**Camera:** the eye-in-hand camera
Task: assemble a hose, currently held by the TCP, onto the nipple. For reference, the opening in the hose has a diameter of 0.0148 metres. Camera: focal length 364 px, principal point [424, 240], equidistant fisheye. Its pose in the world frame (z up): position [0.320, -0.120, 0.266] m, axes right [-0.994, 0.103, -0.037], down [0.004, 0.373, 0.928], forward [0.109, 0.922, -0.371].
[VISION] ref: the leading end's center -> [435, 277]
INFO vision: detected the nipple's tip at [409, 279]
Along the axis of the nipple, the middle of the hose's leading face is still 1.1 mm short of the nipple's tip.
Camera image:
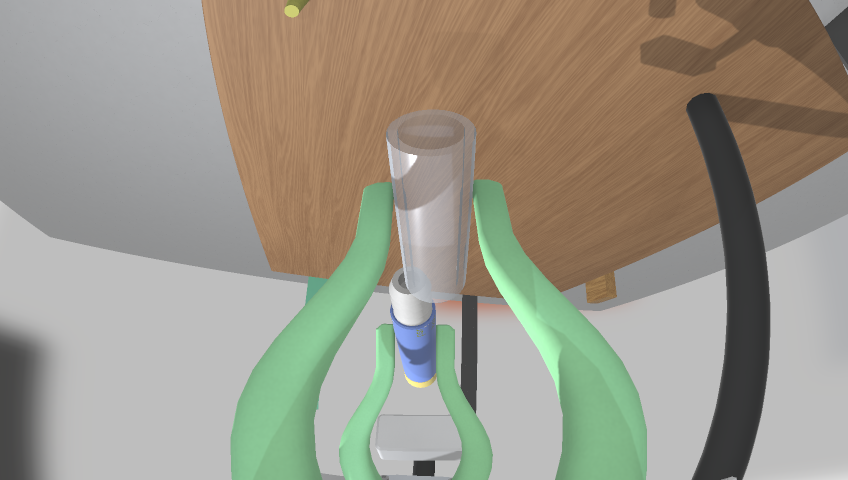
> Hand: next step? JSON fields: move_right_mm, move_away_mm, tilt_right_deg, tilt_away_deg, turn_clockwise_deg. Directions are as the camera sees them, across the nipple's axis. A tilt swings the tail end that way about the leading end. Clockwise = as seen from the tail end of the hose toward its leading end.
{"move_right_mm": -8.6, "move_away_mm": 0.8, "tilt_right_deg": 0, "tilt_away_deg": 0, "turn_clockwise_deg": 0}
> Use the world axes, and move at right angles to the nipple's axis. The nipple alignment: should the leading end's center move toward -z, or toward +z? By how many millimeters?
0.2 mm +z
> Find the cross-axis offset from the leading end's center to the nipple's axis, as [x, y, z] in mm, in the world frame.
[8.6, -0.5, 0.2]
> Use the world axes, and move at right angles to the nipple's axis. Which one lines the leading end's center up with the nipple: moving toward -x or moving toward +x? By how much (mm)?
8.6 mm +x
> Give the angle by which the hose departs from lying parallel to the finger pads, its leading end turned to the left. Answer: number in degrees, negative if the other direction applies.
0
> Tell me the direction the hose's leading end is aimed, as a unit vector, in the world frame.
[0.05, 0.94, 0.33]
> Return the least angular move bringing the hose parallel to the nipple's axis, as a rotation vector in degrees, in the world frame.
[0, 0, 0]
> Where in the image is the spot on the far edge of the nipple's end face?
[408, 266]
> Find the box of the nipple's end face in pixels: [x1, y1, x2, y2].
[392, 266, 426, 294]
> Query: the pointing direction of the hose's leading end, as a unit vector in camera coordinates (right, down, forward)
[0.04, 0.66, 0.75]
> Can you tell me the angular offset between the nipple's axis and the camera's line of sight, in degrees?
36
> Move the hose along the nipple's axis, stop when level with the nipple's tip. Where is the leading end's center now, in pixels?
[435, 279]
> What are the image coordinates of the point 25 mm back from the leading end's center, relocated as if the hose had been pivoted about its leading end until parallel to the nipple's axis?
[433, 224]
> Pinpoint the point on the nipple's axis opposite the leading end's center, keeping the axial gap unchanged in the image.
[408, 277]
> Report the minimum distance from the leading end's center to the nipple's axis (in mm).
8.6
